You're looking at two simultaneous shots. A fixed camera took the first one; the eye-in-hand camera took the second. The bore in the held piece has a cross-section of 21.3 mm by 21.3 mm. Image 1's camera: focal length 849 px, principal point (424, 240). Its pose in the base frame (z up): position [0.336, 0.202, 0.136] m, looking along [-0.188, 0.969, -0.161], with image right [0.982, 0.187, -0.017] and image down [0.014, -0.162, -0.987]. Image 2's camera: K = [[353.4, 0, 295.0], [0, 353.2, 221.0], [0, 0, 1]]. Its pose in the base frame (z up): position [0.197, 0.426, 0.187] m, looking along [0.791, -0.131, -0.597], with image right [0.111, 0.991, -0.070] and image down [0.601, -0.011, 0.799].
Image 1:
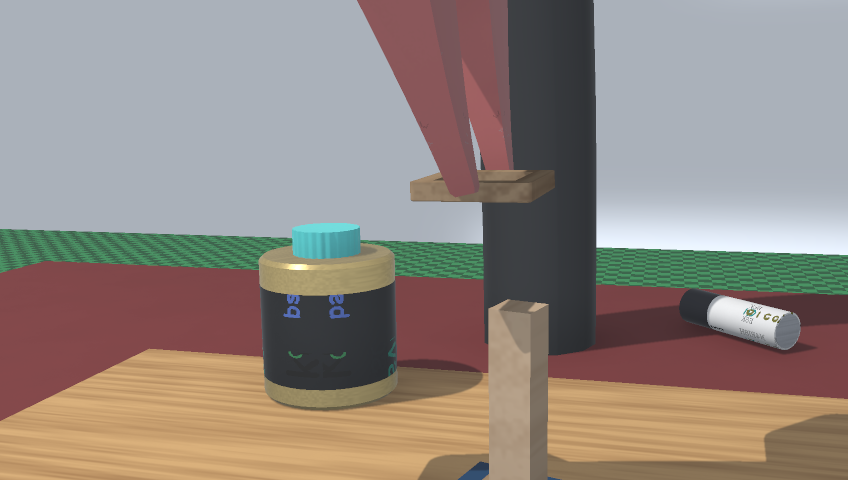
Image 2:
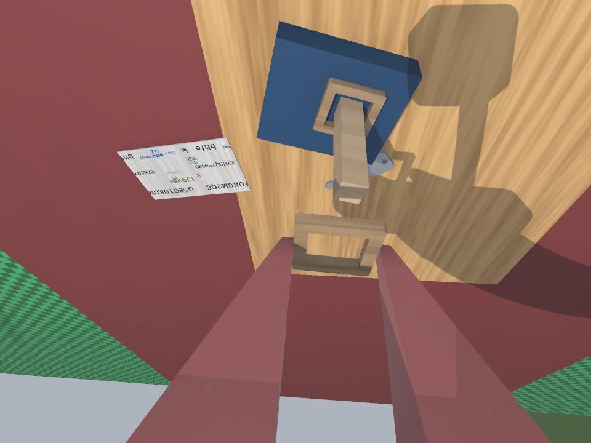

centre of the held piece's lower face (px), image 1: (485, 194)
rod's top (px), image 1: (518, 306)
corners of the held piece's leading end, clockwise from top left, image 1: (408, 201), (446, 186), (555, 187), (531, 203)
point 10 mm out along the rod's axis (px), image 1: (518, 270)
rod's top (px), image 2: (350, 193)
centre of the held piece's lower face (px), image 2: (335, 241)
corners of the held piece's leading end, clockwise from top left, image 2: (295, 212), (386, 220), (368, 266), (292, 259)
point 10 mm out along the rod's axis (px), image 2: (351, 210)
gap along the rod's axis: 31.7 mm
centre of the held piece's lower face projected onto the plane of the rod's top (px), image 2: (335, 180)
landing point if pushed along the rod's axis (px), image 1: (485, 311)

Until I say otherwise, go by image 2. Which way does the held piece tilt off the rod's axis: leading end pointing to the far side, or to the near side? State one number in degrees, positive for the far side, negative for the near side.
1

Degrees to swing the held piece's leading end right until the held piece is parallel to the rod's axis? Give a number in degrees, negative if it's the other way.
-1

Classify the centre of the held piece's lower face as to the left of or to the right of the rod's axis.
left

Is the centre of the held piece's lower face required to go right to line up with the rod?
yes

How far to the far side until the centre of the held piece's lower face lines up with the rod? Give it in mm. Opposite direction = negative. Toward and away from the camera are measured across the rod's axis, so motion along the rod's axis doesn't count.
8.3

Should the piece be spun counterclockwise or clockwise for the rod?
Clockwise

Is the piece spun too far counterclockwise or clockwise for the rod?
Counterclockwise

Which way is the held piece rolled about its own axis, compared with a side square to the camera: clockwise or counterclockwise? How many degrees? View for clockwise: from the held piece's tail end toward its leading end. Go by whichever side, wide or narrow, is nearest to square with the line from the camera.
clockwise, 7°

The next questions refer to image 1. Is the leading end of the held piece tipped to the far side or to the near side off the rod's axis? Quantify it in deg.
far side, 1°
